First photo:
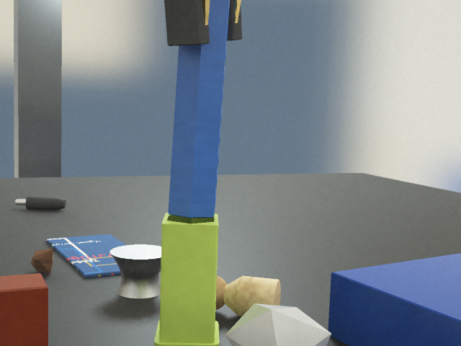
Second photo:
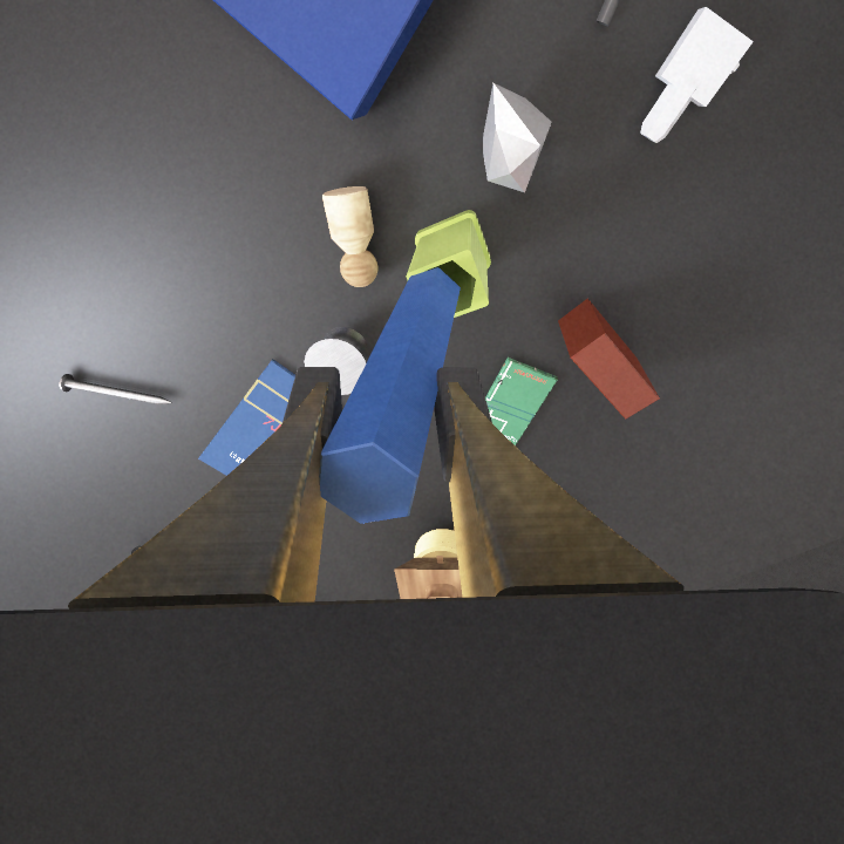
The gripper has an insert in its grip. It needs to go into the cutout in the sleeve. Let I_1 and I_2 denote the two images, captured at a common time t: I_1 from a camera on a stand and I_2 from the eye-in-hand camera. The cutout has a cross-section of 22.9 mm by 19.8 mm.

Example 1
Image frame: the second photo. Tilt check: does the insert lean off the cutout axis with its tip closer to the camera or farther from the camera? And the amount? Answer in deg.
Farther, 1°
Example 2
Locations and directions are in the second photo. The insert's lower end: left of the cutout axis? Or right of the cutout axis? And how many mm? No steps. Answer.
Left, 5.4 mm
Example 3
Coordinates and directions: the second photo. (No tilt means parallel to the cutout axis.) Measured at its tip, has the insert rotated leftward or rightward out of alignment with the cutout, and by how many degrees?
Rightward, 3°
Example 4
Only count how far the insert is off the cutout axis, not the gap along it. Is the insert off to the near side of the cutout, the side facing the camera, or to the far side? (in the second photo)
far
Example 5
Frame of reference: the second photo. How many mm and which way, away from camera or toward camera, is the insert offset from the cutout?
3.1 mm away from the camera.
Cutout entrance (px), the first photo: [191, 218]
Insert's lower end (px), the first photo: [191, 214]
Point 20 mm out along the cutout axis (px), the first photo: [192, 172]
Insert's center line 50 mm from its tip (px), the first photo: [199, 99]
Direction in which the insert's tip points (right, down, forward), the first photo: [-0.07, 0.99, 0.08]
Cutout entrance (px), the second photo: [447, 289]
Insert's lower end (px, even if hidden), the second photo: [432, 295]
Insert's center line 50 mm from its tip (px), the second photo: [412, 352]
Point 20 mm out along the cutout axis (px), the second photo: [445, 309]
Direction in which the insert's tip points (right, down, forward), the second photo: [0.14, -0.56, 0.82]
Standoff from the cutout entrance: 0.7 mm
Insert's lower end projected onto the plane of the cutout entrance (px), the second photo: [432, 294]
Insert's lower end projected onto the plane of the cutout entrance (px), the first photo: [191, 215]
